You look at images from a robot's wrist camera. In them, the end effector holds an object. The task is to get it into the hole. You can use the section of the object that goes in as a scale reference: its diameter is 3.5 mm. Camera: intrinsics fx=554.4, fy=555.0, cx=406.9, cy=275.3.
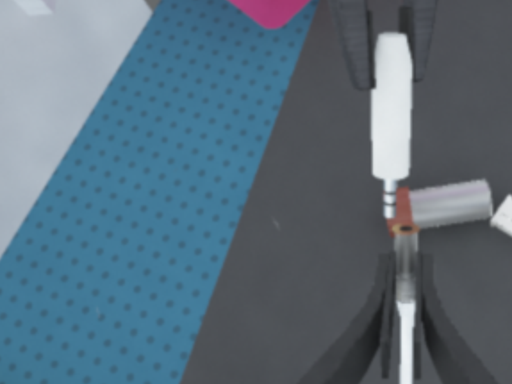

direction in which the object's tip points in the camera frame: [-0.03, 0.85, 0.53]
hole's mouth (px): (406, 228)
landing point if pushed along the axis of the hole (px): (390, 217)

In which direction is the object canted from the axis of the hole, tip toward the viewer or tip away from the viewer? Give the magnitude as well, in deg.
1° away
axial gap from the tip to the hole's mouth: 0 mm
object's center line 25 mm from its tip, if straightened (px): (388, 134)
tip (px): (390, 216)

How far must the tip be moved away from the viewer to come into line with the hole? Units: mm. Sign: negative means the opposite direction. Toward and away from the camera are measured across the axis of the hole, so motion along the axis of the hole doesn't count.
-8

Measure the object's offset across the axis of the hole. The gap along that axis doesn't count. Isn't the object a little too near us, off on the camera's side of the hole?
No
